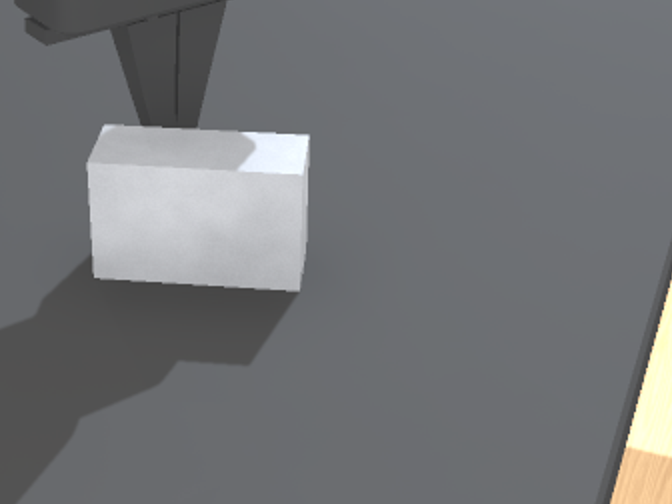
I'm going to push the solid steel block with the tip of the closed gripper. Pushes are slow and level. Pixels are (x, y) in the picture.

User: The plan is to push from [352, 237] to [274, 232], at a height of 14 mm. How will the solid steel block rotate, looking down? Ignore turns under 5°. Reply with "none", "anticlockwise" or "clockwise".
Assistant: none
